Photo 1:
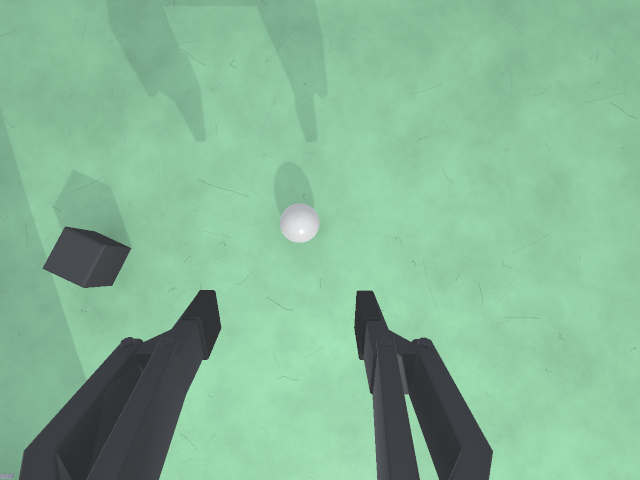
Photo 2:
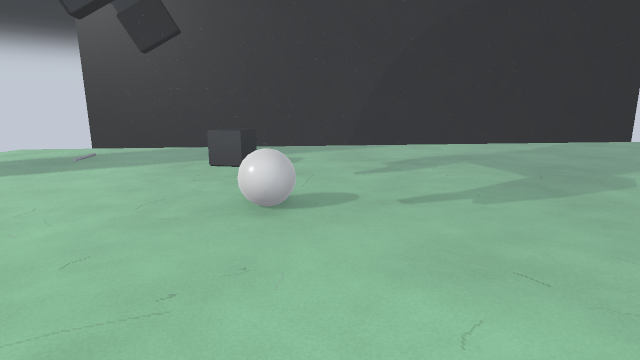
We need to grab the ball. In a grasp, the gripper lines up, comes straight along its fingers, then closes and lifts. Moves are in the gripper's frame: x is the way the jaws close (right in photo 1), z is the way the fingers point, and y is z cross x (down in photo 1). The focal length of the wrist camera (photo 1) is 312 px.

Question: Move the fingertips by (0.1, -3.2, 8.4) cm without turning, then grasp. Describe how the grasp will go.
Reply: It slips out of the fingers as they lift.
